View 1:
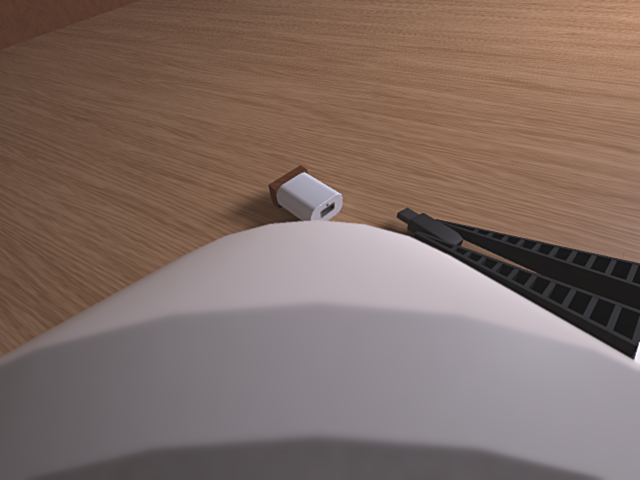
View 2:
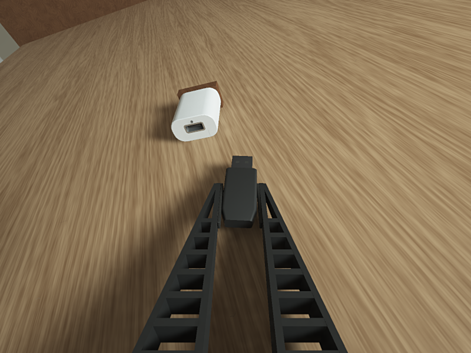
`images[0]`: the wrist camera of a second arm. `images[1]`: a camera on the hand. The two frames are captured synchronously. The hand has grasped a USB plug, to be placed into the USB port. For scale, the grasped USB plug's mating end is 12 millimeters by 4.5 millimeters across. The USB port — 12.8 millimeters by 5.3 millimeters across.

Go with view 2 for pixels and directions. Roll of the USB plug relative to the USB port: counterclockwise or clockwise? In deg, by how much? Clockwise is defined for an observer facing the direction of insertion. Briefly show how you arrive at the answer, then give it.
Across its leading end, its midline runs from [232, 158] to [252, 158]
Matched to the USB port, that would run from [232, 159] to [252, 156]
So it's rolled about 14° clockwise
So: 14° clockwise

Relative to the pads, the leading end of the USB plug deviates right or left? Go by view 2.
Right

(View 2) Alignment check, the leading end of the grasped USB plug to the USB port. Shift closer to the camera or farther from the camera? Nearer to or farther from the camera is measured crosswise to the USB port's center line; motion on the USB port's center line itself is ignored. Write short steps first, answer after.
View 2: leading end at [242, 158], USB port at [194, 127]
View 1: leading end at [401, 212], USB port at [327, 210]
Let g be the gap along the axis, d the offset away from view 2's camera, and s the offset to the right in view 2
s ≈ 33.5 mm
In view 2 it looks 10.7 mm out along the axis: 0.59 g + 0.8 d - 0.12 s = 10.7
In view 1 it looks -28.2 mm across the axis (down is positive): 0.85 d - 0.53 s = -28.2
Solving: g = 41.6 mm, d = -12.3 mm
So: Farther

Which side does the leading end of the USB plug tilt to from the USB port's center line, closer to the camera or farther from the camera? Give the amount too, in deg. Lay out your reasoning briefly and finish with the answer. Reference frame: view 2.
If it were straight, the USB plug would be seen about 42° from end-on
It's seen about 42° from end-on
Its rear end leans 42 - 42 = 0°
So: 0°
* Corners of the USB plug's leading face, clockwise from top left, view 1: [397, 212], [407, 207], [406, 212], [395, 217]
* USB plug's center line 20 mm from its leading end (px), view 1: [424, 226]
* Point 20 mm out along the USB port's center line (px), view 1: [347, 222]
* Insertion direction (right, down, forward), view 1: [-0.68, -0.50, 0.53]
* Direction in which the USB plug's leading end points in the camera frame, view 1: [-0.65, -0.53, 0.55]
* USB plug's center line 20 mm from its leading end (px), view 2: [240, 183]
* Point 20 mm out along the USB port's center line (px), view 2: [190, 144]
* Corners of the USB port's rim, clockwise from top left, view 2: [185, 126], [201, 123], [204, 128], [187, 132]
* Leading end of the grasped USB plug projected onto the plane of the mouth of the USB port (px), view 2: [242, 119]
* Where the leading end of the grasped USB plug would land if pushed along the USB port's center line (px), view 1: [359, 188]
